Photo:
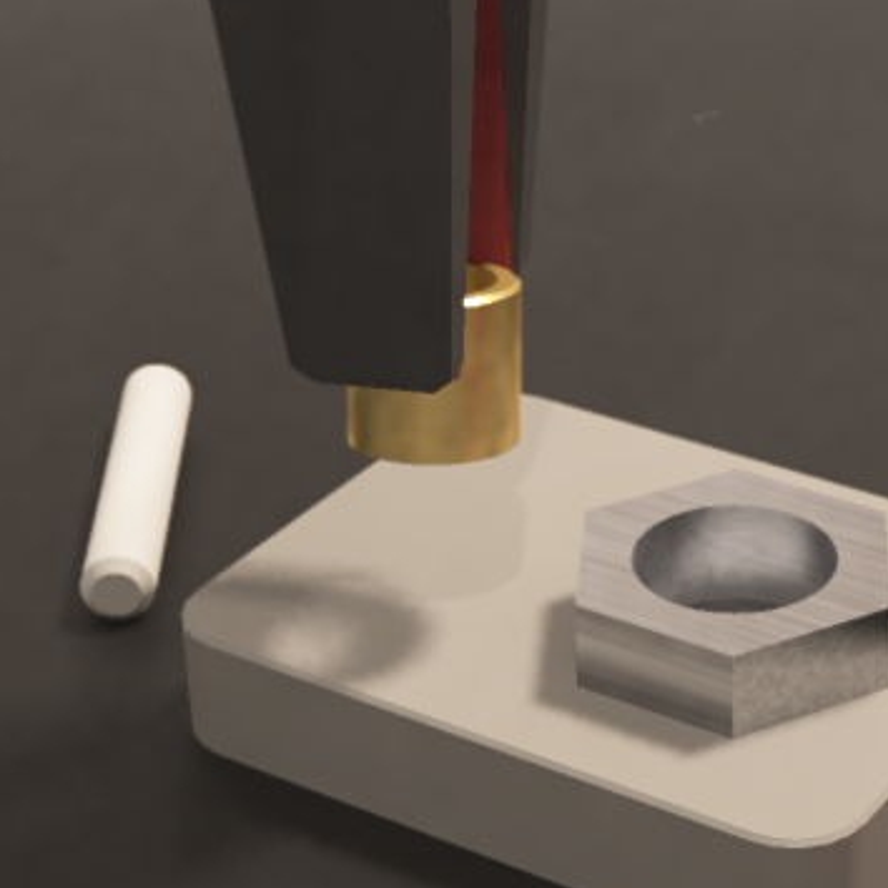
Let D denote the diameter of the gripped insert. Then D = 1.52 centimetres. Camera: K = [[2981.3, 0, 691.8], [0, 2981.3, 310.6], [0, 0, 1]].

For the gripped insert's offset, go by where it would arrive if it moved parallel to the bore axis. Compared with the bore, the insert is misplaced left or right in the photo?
Left

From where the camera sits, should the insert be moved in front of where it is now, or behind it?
in front

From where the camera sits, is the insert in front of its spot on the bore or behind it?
behind

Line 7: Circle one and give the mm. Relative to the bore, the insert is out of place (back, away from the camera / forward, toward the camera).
Back, away from the camera, 6.5 mm

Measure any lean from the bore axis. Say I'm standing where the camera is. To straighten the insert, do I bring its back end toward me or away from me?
Toward

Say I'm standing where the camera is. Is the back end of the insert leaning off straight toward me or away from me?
Away

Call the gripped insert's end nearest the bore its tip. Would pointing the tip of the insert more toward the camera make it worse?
Yes

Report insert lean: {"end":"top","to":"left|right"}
{"end":"top","to":"right"}
